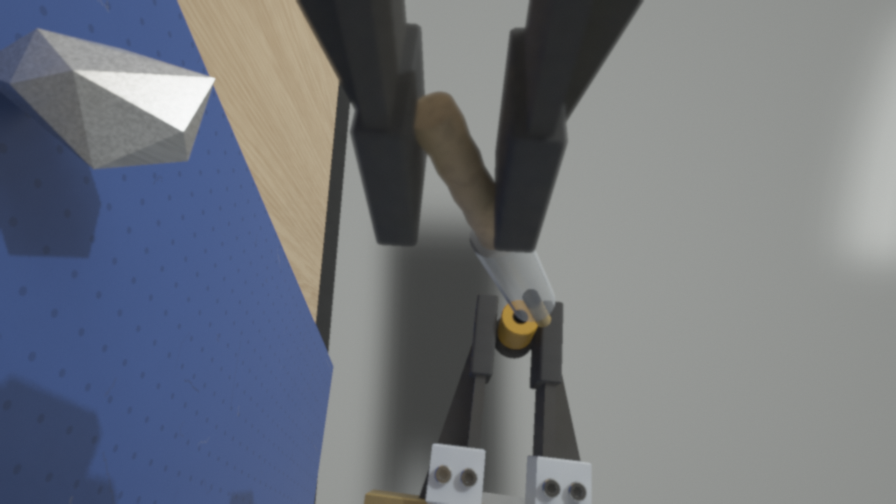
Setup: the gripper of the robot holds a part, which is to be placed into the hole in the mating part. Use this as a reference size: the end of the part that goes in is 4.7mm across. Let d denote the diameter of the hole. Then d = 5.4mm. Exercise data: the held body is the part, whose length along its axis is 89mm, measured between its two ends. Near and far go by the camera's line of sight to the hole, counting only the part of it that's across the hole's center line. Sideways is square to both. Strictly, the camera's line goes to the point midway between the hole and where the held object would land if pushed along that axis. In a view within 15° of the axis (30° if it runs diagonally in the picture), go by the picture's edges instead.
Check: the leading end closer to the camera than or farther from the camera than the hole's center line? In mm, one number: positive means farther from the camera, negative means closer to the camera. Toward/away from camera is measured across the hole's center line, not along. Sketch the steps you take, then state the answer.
Leading end at [543, 320], hole at [520, 316]
Gap along the axis ≈ 18.1 mm
Pushed straight in, it lands at [534, 339]
Its miss has a component of 15.2 px closer to the camera
Scale that way ≈ 2.72 px/mm
Offset = 15.2 / 2.72 = 5.6 mm
Answer: -5.6
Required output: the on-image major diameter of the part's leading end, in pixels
15 px
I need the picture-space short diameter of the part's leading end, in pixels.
14 px
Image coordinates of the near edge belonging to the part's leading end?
[540, 327]
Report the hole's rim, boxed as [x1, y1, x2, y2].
[512, 309, 528, 324]
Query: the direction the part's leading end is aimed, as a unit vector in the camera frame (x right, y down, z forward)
[0.36, 0.48, 0.80]
